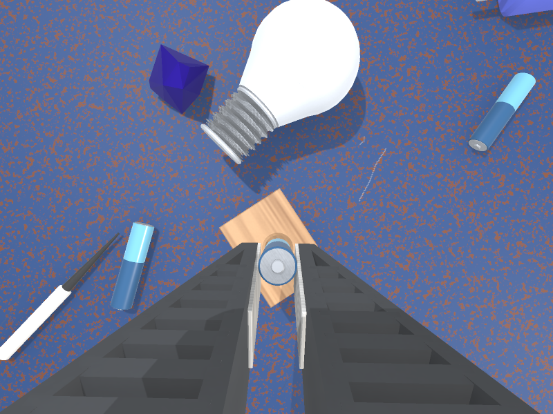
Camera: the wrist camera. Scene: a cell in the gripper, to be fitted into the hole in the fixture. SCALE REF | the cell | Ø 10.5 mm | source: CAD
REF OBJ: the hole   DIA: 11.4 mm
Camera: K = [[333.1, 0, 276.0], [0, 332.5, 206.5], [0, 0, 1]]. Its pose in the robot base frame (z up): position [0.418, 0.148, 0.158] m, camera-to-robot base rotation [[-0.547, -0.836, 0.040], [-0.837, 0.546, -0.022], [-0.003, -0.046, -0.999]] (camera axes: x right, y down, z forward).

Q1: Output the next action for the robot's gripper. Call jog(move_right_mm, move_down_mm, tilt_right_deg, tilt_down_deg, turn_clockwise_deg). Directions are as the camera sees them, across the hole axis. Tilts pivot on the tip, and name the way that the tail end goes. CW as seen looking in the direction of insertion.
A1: jog(0.0, -0.3, 0, 0, 0)
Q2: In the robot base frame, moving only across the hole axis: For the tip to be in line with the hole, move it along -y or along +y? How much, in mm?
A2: 0 mm
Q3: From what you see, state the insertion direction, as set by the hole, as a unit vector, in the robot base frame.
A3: [0.00, 0.00, -1.00]
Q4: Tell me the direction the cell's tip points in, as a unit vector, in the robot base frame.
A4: [0.00, 0.00, -1.00]
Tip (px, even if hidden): [277, 251]
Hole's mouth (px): [277, 248]
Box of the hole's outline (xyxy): [264, 235, 290, 261]
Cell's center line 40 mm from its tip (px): [277, 264]
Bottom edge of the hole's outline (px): [277, 261]
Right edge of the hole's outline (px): [290, 248]
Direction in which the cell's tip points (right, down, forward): [0.00, 0.04, 1.00]
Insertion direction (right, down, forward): [0.00, 0.05, 1.00]
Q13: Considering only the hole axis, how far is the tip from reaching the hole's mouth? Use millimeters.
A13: Unclear when looking along the axis: about 2 to 17 mm. A look from the side would settle it.
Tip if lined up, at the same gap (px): [277, 250]
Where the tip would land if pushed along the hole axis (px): [277, 249]
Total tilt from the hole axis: 0°
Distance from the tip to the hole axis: 0 mm
